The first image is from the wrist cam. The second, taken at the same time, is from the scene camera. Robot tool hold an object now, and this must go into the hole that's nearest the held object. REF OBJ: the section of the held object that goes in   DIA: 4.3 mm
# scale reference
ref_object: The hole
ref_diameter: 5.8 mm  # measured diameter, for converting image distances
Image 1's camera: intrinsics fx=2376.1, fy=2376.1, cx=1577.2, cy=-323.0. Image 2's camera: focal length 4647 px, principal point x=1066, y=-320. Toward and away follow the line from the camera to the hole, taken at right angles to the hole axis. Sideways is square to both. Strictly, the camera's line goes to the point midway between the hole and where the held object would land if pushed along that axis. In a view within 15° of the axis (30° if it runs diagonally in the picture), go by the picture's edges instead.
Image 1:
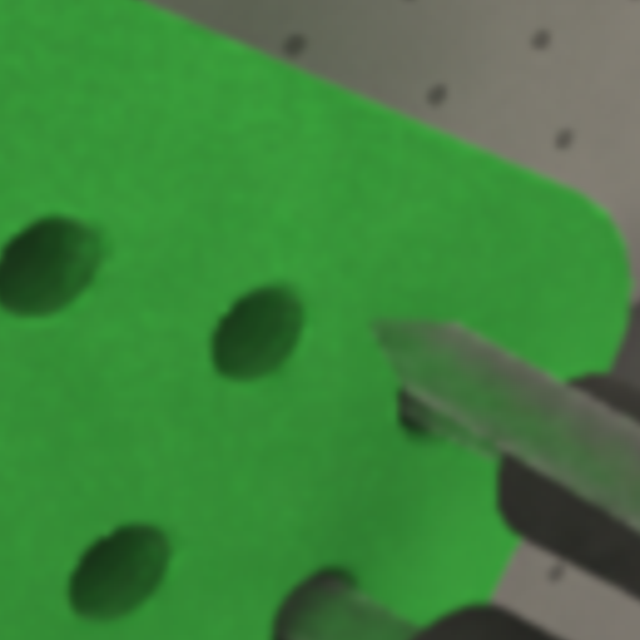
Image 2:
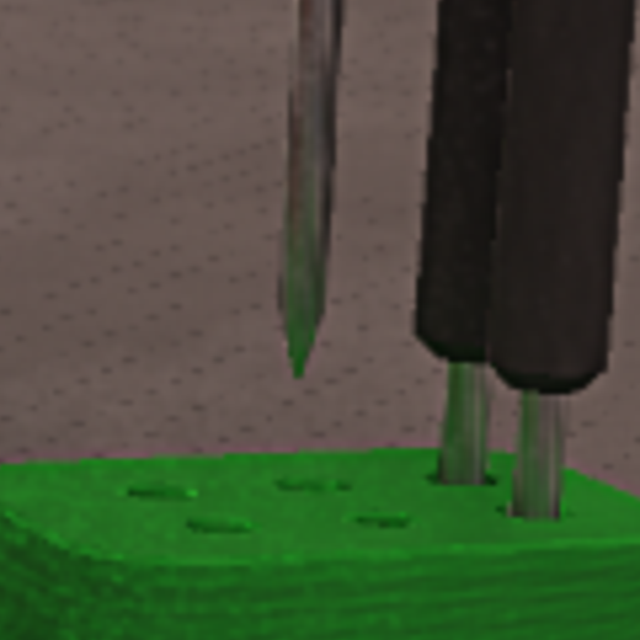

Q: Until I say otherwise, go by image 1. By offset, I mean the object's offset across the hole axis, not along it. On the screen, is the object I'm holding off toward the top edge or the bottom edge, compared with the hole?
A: top
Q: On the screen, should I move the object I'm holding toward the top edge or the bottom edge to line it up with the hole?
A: bottom
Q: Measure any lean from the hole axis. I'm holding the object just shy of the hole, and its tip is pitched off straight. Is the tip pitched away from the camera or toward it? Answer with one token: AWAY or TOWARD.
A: AWAY
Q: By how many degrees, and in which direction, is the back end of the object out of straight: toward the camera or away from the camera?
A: 2°, toward the camera
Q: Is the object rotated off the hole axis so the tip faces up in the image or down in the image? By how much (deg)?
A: 3° up
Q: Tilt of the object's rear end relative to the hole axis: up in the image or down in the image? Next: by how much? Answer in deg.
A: 3° down
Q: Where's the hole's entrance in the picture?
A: x=262, y=336
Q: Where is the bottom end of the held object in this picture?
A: x=373, y=323
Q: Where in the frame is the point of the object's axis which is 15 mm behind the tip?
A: x=524, y=410
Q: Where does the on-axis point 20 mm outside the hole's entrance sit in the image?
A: x=472, y=441
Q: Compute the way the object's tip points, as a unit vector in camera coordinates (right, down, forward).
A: [-0.83, -0.17, 0.54]
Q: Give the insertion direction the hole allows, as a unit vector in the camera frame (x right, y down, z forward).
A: [-0.86, -0.16, 0.49]
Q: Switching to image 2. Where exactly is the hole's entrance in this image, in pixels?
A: x=312, y=484
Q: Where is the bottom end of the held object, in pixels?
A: x=297, y=377
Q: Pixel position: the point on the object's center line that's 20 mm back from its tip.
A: x=310, y=152
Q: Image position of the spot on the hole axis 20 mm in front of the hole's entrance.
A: x=330, y=257
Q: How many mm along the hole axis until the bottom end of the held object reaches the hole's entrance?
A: 9 mm
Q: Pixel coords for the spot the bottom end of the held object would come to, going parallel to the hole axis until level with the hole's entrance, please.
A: x=290, y=477
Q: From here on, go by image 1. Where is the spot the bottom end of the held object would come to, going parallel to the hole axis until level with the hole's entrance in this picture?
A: x=284, y=280
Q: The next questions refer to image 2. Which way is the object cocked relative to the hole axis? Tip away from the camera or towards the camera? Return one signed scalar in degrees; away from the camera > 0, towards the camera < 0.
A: 3
